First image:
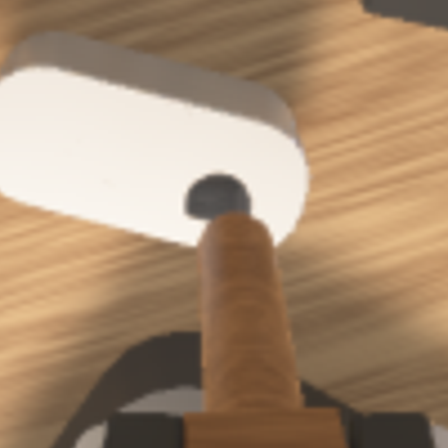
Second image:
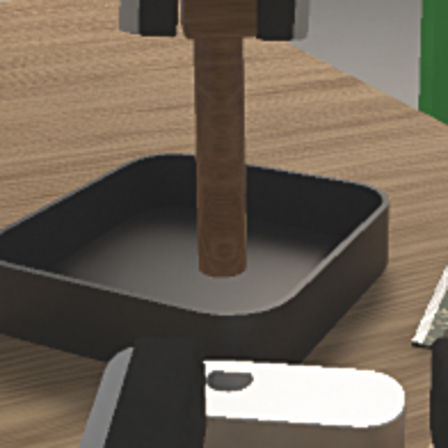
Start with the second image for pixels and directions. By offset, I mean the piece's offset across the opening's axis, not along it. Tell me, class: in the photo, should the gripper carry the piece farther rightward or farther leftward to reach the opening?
It should carry it farther rightward.
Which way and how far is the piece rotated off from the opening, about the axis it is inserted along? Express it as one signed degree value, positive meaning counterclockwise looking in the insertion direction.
+16°
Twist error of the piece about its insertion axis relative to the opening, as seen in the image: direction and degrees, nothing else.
counterclockwise 16°
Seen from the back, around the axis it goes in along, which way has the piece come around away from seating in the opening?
Counterclockwise
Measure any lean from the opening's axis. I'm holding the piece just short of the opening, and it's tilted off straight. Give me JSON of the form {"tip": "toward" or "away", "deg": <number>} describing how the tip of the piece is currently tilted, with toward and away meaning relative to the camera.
{"tip": "toward", "deg": 3}
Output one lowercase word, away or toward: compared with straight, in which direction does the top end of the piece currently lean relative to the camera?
away
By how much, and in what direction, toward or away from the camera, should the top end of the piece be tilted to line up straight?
3° toward the camera
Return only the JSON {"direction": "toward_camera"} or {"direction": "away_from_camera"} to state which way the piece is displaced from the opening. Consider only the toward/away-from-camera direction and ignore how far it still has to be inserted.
{"direction": "toward_camera"}
